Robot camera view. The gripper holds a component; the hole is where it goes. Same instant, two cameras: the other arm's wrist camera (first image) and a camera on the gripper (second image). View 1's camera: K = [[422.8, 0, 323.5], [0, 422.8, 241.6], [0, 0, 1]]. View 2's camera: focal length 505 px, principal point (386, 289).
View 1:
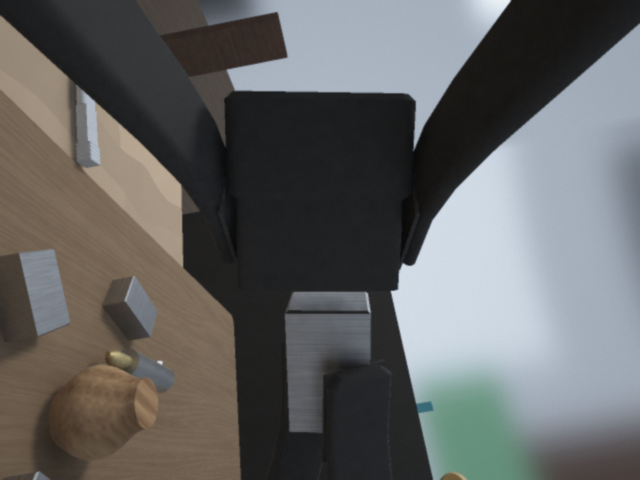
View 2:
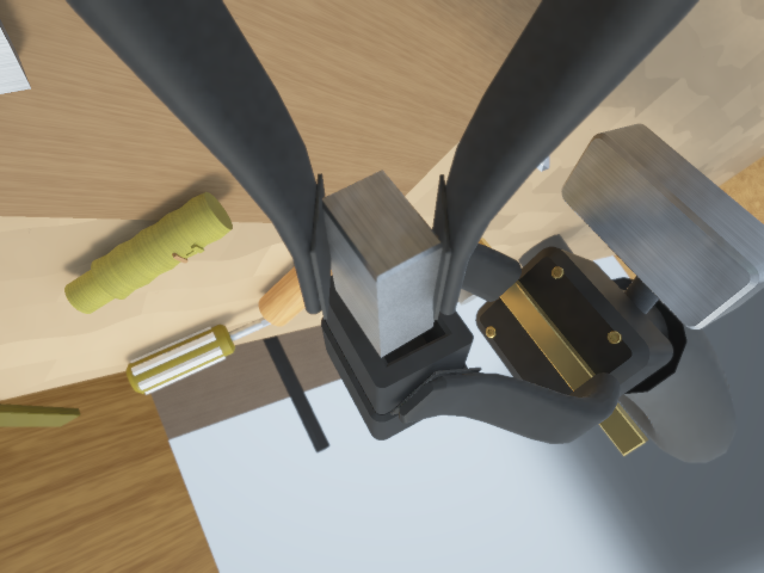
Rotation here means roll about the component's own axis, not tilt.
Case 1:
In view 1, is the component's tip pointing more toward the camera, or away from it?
toward
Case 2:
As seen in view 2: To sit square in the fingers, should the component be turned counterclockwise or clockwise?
clockwise
